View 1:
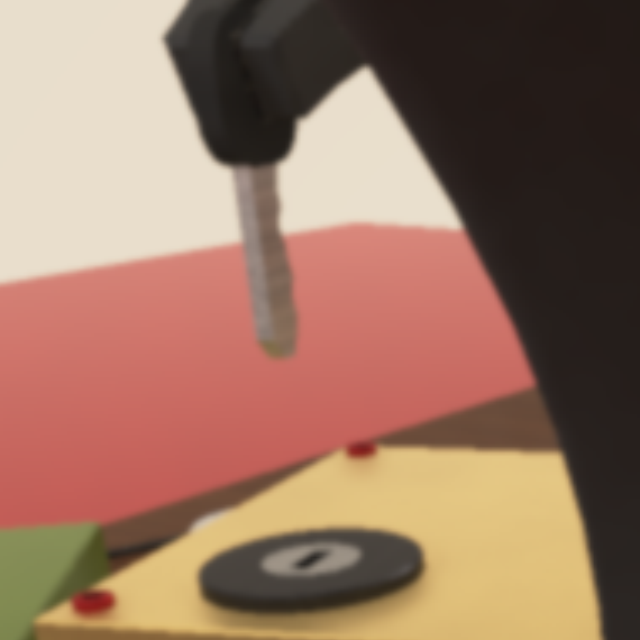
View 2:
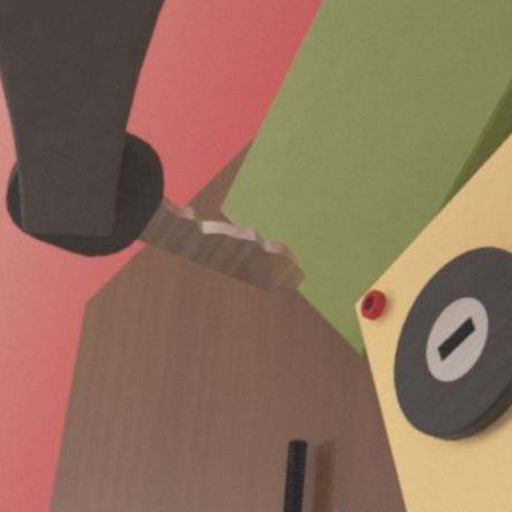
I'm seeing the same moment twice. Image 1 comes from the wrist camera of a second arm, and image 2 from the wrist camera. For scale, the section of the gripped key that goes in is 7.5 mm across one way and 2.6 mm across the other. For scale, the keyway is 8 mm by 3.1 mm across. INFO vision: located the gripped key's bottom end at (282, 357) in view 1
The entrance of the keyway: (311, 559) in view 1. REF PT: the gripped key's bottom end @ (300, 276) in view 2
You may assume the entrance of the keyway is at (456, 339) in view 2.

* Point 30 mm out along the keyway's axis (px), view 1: (282, 348)
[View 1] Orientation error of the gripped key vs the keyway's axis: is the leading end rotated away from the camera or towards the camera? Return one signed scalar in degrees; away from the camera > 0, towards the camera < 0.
0
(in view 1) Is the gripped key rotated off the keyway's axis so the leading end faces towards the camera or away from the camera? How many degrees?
0 degrees
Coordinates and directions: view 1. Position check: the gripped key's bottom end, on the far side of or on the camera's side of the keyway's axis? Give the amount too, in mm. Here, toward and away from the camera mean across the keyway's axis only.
0.1 mm to the camera's side
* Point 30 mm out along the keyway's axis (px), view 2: (294, 273)
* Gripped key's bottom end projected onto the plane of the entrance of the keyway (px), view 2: (455, 339)
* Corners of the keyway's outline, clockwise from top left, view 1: (287, 568), (315, 550), (335, 551), (308, 569)
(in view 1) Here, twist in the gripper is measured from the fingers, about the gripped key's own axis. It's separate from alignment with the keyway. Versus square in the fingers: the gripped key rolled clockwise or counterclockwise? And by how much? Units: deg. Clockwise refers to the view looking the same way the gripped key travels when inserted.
0 degrees
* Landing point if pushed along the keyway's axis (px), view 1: (310, 559)
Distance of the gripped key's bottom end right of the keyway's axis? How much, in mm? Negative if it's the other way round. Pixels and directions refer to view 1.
-0.1
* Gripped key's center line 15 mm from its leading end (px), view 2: (211, 239)
